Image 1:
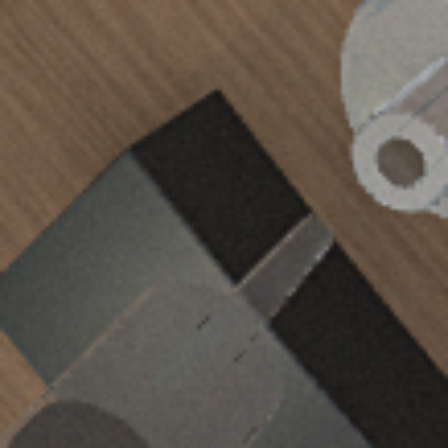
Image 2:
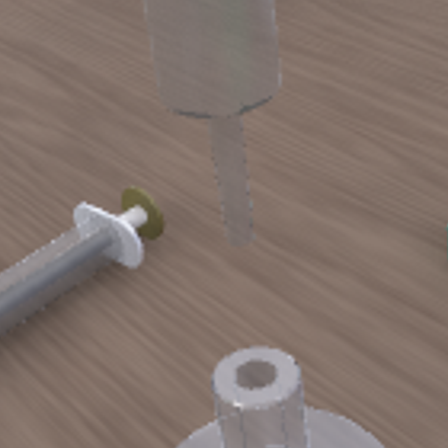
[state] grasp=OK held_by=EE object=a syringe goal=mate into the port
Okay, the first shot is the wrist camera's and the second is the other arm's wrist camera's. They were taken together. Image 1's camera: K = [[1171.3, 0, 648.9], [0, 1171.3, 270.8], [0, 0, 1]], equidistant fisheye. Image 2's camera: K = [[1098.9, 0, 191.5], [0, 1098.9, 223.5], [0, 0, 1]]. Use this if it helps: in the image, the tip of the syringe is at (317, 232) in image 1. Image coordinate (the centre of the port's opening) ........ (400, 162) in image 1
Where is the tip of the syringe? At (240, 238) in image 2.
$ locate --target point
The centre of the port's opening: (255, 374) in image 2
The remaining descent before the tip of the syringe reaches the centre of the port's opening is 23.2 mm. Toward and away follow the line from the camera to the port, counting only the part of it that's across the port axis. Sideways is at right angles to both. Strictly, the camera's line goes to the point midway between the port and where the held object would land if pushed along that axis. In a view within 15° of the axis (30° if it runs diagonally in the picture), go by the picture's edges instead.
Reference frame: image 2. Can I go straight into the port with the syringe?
Not yet. Shift the syringe 0.8 mm to the left and 1.8 mm toward the viewer. Then push it straight in.
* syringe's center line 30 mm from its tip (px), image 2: (213, 41)
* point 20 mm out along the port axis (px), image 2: (238, 265)
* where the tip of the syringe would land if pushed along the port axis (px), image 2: (259, 366)
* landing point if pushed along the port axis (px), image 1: (404, 148)
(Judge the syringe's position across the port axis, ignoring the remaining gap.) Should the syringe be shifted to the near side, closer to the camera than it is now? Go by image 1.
No
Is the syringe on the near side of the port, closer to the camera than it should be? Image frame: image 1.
Yes
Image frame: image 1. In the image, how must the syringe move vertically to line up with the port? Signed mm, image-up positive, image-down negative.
-1.0 mm
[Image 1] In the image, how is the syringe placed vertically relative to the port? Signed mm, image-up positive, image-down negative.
+1.0 mm
